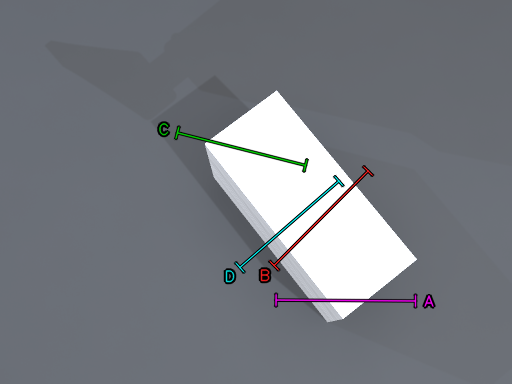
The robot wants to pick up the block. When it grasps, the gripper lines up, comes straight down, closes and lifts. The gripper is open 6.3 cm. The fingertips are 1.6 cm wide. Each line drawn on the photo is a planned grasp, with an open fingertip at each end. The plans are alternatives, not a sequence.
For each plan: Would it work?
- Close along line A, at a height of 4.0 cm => No.
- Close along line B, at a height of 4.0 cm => Yes.
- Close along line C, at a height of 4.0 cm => No.
